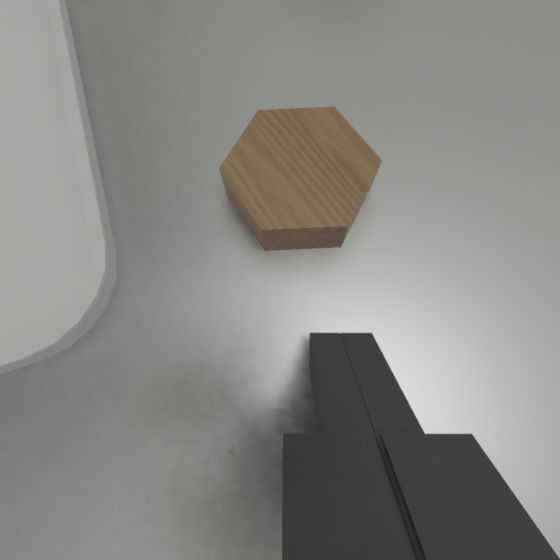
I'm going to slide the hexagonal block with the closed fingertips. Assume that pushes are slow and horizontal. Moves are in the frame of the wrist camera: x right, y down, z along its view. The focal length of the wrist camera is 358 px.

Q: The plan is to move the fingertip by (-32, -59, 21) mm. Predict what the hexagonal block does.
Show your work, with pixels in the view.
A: The push goes from (339, 349) to (267, 220).
In the view, it goes mostly up.
The center of mass is at (299, 178). Projected to the push's height, it's at (299, 185).
The push's line passes left of the center of mass.
Pushing up, left of the center of mass, turns it clockwise.
Answer: It slides, and turns clockwise by about 10° (seen from above).
